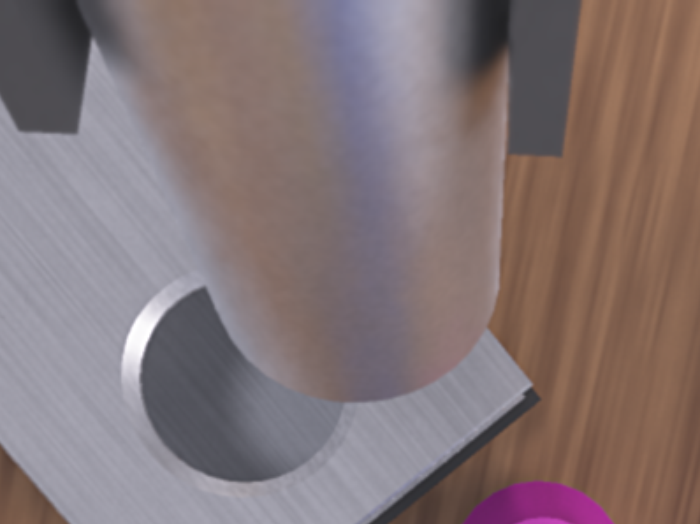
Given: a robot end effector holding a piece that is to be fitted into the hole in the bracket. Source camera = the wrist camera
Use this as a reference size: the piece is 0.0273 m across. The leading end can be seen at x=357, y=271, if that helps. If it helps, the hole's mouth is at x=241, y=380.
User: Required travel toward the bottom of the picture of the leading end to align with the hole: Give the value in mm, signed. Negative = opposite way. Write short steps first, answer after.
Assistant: Leading end at x=357, y=271, hole at x=241, y=380
Gap along the axis ≈ 46.4 mm
Pushed straight in, it lands at x=394, y=324
Its miss has a component of 57.3 px toward the top of the picture
Scale that way ≈ 7.47 px/mm
Offset = 57.3 / 7.47 = 7.7 mm
=> 7.7
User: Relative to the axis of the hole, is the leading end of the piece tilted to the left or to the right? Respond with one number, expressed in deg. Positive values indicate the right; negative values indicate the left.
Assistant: -1
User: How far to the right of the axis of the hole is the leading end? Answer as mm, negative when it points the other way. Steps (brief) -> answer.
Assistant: Leading end at x=357, y=271, hole at x=241, y=380
Gap along the axis ≈ 46.4 mm
Pushed straight in, it lands at x=394, y=324
Its miss has a component of 154.2 px to the right
Scale that way ≈ 7.53 px/mm
Offset = 154.2 / 7.53 = 20.5 mm
=> 20.5
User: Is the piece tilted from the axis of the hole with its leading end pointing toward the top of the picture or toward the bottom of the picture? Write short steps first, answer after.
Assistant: Leading end at x=357, y=271
30 mm back along its center line: x=319, y=70
If it were straight, that would be at x=311, y=206
The difference has a component of 142.3 px toward the top of the picture
At about 14.17 px/mm, that's 142.3 / 14.17 = 10.0 mm
Its tail end leans asin(10.0 / 30) = 19° that way, so its leading end points toward the bottom of the picture
=> down
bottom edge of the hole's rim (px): x=243, y=482
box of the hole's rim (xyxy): [136, 277, 345, 482]
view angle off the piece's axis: 29°
